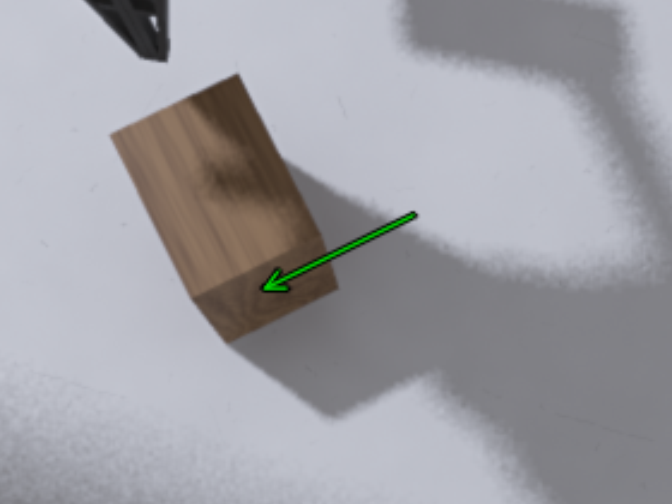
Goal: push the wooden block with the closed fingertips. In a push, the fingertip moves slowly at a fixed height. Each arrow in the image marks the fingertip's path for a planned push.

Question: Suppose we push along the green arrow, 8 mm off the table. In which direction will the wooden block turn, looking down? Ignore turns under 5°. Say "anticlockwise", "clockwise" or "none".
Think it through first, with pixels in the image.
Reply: The push goes from [413, 215] to [265, 288].
In the image, it goes mostly left.
The center of mass is at [231, 216]. Projected to the push's height, it's at [242, 237].
The push's line passes below the center of mass.
Pushing left, below the center of mass, turns it clockwise.
Answer: clockwise
